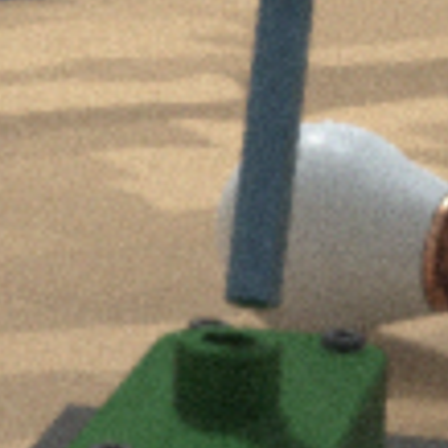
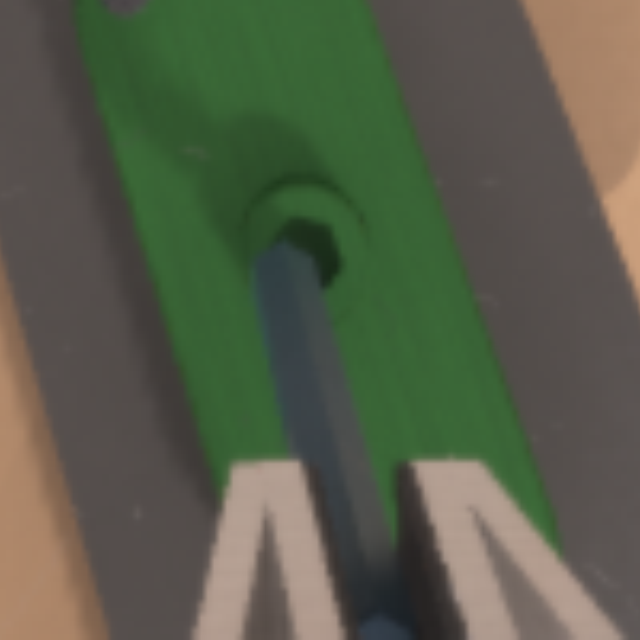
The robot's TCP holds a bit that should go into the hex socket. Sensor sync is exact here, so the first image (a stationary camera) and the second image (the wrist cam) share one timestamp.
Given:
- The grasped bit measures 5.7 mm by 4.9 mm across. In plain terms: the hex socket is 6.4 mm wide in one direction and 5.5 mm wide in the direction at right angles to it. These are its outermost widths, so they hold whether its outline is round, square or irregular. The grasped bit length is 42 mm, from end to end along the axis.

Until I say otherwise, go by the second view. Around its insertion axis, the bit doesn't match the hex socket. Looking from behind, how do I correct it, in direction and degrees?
Counter-clockwise by 18.7°
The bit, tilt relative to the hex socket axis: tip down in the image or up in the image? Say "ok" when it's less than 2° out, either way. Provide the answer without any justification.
up
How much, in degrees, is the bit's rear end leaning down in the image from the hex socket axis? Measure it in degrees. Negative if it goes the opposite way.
22.5
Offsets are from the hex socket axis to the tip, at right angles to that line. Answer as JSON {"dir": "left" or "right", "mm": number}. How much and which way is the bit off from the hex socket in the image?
{"dir": "left", "mm": 1.9}
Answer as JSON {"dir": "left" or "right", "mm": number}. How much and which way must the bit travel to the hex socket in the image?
{"dir": "right", "mm": 1.9}
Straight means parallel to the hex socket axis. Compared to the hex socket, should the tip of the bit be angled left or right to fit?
Right.
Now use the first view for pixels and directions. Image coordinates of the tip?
(251, 305)
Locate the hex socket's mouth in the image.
(228, 339)
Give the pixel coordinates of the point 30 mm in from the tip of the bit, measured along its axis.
(285, 14)
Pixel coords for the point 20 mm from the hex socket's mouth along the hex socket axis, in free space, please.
(237, 143)
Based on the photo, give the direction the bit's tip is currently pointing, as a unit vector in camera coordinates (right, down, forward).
[-0.12, 0.98, -0.17]
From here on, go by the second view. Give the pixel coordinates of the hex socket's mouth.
(305, 256)
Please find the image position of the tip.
(282, 273)
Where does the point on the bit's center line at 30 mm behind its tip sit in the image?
(346, 525)
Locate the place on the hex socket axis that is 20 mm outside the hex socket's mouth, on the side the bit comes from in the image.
(307, 289)
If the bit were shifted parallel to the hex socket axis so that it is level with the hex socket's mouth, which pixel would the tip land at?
(282, 268)
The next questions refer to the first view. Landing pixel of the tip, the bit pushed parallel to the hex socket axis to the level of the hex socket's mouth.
(250, 340)
